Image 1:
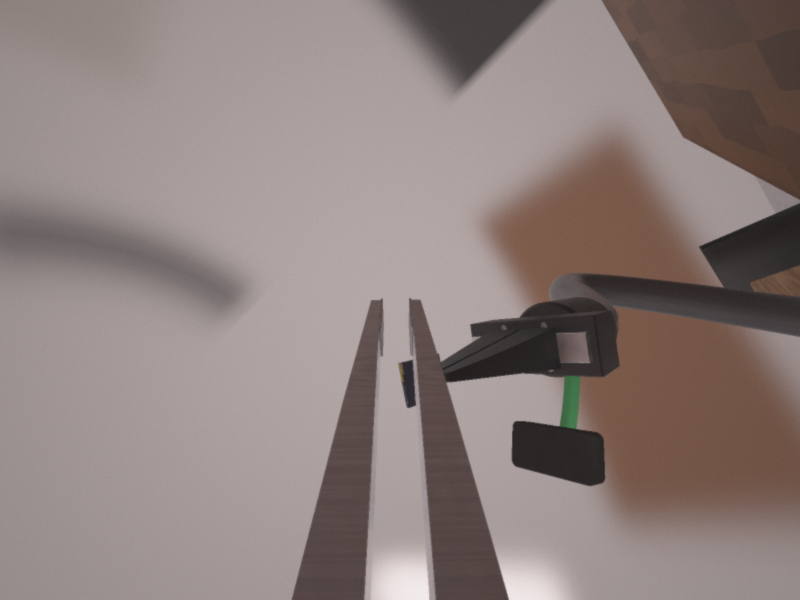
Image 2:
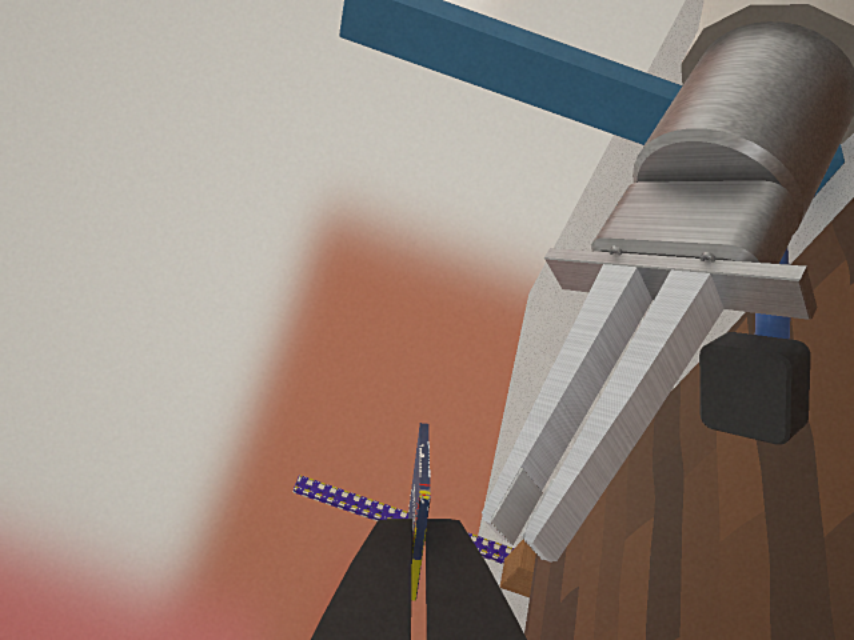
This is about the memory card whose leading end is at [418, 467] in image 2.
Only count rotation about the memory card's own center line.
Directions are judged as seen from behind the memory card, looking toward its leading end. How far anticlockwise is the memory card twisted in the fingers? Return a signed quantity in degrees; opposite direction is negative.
-6.6
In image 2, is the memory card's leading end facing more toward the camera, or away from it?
Away
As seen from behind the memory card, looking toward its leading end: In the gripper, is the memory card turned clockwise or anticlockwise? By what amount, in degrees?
6.6° clockwise
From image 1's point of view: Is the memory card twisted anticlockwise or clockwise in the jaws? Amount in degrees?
6.6° anticlockwise
